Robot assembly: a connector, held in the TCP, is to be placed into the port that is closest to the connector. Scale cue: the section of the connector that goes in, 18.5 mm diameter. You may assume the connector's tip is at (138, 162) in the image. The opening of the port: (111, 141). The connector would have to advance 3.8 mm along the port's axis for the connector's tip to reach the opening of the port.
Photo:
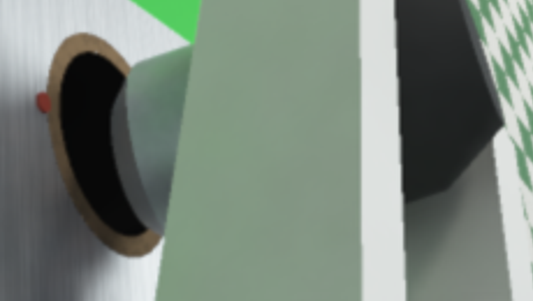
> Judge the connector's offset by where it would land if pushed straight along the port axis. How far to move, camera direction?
3.3 mm away from the camera.
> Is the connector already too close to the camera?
Yes
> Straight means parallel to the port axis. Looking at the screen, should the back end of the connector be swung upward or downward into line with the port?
upward
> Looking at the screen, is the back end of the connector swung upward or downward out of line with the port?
downward
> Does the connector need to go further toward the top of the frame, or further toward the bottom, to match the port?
Further toward the top
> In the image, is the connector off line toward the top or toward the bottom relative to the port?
Toward the bottom
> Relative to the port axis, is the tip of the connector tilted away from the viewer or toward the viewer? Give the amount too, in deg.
8.6° toward
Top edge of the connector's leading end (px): (120, 97)
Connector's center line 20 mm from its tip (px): (331, 98)
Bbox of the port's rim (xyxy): [58, 51, 160, 236]
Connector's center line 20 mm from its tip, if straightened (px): (321, 93)
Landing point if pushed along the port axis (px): (105, 175)
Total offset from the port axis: 4.3 mm
